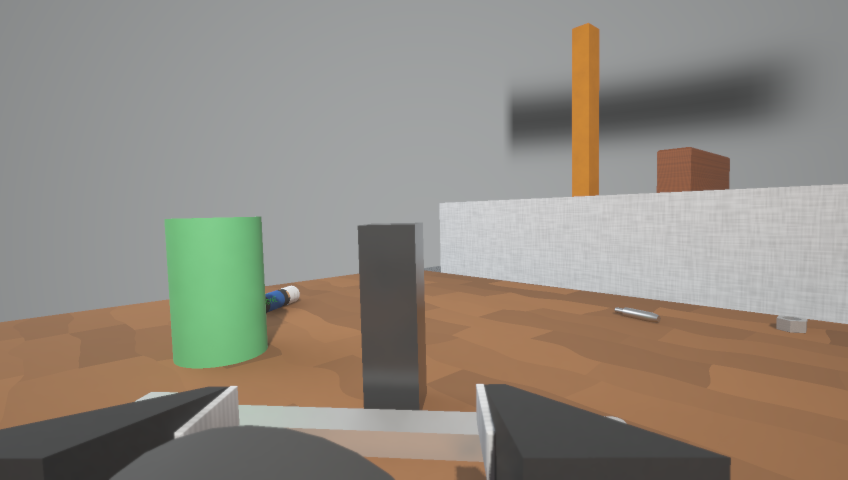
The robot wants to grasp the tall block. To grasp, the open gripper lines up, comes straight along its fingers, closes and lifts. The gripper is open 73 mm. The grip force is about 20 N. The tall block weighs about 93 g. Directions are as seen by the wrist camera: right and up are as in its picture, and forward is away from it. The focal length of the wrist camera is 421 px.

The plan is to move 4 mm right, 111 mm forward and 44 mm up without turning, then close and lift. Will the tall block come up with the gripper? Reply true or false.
true

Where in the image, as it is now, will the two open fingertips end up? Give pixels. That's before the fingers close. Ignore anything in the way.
[331, 252] and [458, 249]

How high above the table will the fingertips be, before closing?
88 mm

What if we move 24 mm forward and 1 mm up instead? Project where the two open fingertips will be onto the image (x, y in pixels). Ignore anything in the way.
[267, 375] and [467, 373]

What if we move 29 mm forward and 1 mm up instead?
[273, 373] and [468, 371]

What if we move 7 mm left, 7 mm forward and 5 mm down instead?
[226, 413] and [450, 411]

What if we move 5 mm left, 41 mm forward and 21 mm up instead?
[271, 314] and [451, 312]
